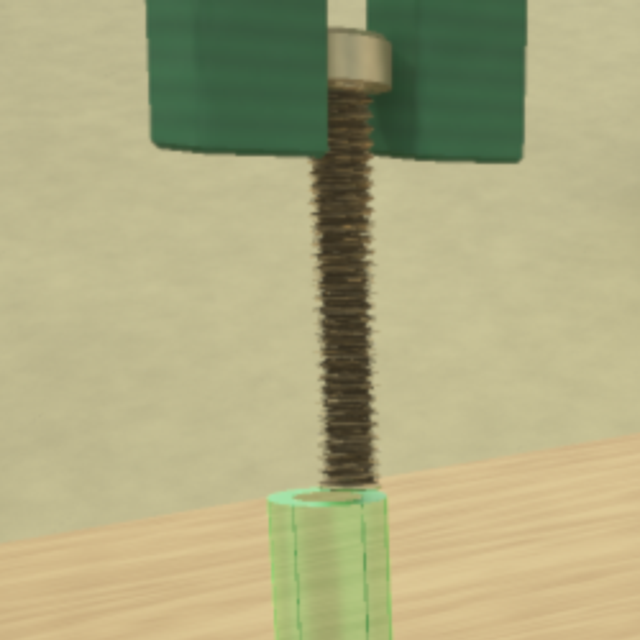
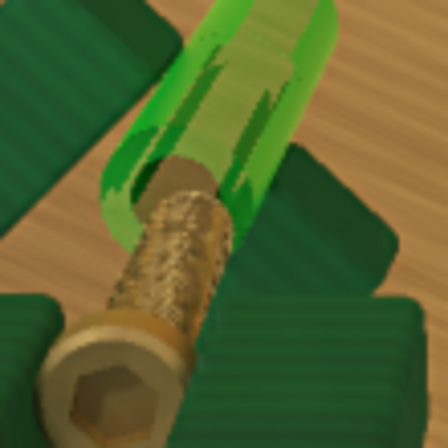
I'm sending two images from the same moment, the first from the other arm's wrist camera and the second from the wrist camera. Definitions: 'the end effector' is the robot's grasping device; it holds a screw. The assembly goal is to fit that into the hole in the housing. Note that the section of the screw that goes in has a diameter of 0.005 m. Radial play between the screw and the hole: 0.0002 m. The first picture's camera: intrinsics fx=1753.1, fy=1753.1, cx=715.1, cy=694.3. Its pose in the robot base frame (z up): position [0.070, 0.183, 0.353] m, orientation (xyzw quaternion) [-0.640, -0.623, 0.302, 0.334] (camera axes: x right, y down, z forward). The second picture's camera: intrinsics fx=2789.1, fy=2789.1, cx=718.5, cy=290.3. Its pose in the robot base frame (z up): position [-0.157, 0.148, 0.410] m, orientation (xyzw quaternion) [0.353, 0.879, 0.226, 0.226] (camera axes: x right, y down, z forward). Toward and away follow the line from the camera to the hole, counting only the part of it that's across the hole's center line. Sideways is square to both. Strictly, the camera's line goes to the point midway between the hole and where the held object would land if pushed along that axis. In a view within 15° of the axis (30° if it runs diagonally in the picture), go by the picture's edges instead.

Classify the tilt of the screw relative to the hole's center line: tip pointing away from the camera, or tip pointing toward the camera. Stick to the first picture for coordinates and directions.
toward
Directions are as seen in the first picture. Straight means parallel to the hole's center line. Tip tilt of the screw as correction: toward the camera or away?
As correction, the tip should be tilted 5° away from the camera.
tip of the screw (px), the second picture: (192, 229)
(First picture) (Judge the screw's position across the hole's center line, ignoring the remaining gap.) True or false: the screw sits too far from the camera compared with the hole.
False
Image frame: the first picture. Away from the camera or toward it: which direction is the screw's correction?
Away from the camera.
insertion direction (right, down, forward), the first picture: [-0.01, 0.96, 0.27]
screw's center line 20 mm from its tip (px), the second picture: (148, 328)
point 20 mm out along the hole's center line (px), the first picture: (314, 226)
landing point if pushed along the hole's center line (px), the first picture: (350, 497)
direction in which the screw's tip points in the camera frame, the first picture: [-0.01, 0.98, 0.18]
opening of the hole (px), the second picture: (176, 199)
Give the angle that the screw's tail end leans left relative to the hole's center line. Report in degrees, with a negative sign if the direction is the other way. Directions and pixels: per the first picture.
-1
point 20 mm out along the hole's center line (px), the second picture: (108, 317)
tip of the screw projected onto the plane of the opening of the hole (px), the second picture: (194, 226)
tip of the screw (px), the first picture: (350, 489)
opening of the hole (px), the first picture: (327, 496)
